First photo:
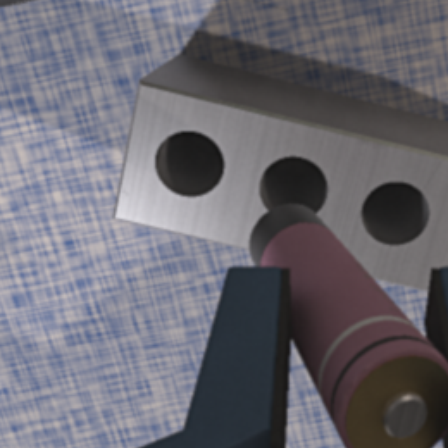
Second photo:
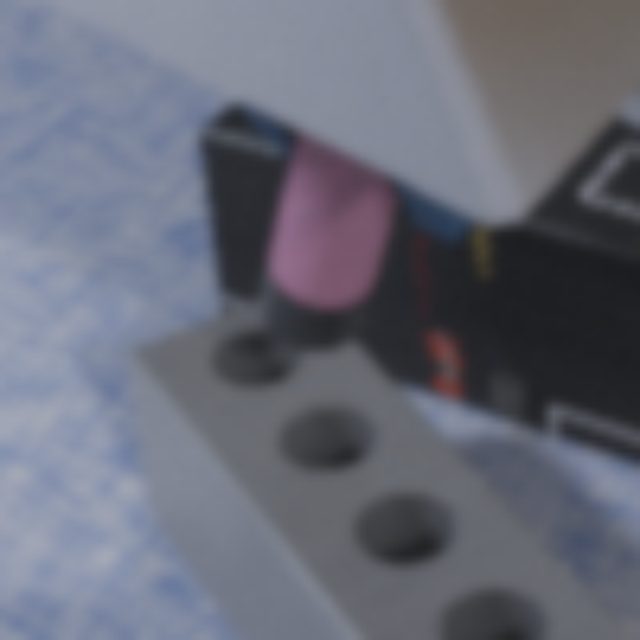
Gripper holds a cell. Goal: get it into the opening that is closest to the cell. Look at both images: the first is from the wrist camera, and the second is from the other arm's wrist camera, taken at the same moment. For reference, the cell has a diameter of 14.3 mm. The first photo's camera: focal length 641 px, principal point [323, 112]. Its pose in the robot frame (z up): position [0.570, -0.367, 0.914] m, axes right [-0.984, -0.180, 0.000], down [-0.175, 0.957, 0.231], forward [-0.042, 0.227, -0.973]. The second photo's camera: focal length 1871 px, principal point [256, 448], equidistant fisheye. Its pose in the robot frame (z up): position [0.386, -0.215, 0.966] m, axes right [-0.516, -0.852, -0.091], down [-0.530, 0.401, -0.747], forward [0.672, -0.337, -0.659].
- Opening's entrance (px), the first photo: [293, 189]
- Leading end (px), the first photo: [287, 240]
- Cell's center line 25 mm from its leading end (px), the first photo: [330, 304]
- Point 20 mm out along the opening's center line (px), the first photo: [288, 226]
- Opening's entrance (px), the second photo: [327, 437]
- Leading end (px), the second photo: [310, 316]
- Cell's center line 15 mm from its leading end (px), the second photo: [328, 243]
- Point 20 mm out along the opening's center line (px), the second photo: [318, 332]
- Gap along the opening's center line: 24 mm
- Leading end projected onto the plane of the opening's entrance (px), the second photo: [321, 441]
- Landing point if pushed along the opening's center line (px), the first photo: [293, 194]
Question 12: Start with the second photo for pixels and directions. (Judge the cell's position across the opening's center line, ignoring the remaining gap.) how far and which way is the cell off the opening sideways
1 mm left
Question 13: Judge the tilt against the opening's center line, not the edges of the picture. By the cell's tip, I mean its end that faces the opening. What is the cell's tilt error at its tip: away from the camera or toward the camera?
The tip is off by 12° away from the camera.
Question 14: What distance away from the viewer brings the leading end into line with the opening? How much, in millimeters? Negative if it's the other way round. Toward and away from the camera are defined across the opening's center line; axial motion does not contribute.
1
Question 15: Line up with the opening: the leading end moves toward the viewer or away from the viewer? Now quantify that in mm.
1 mm away
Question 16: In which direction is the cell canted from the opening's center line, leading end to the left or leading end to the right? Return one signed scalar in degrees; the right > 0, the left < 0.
-13
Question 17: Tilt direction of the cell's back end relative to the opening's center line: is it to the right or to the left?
Right
